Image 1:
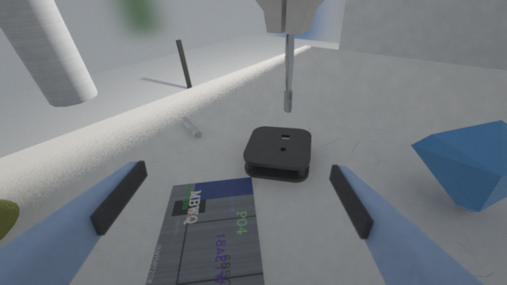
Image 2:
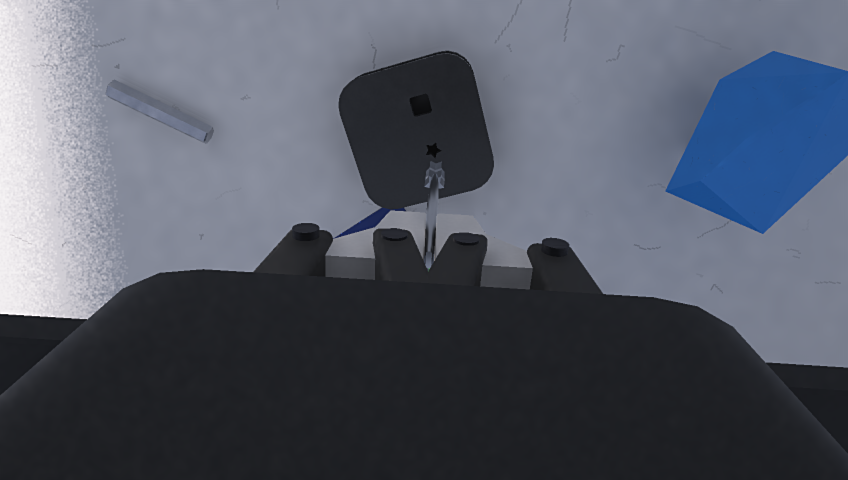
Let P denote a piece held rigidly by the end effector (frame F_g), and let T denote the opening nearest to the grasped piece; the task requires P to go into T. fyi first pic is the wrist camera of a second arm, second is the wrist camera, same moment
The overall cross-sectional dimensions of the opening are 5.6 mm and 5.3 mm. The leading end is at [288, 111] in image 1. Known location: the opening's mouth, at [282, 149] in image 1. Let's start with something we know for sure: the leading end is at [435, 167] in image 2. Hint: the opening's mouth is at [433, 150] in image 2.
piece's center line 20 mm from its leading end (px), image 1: [288, 81]
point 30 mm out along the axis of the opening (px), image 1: [283, 111]
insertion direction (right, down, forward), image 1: [0.06, 0.81, 0.58]
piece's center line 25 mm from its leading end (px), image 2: [433, 199]
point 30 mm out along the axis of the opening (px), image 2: [428, 175]
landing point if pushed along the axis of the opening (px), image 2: [438, 143]
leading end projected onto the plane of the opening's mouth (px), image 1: [286, 148]
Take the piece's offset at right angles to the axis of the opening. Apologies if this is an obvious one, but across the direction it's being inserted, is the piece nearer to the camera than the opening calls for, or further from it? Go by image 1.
further
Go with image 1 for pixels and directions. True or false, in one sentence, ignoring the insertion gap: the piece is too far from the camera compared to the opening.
True, it is too far from the camera.
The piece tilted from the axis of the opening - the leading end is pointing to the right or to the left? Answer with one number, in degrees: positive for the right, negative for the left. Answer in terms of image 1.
0
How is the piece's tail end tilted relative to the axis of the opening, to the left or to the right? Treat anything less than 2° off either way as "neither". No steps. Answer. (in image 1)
neither
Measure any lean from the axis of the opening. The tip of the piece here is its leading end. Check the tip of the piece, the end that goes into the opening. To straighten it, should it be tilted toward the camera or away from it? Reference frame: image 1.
Toward the camera
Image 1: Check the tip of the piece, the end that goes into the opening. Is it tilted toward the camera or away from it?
Away from it
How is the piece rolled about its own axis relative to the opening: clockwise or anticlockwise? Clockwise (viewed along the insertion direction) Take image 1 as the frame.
clockwise
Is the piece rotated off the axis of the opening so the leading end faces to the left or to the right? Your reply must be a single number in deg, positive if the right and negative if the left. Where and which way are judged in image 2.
-1
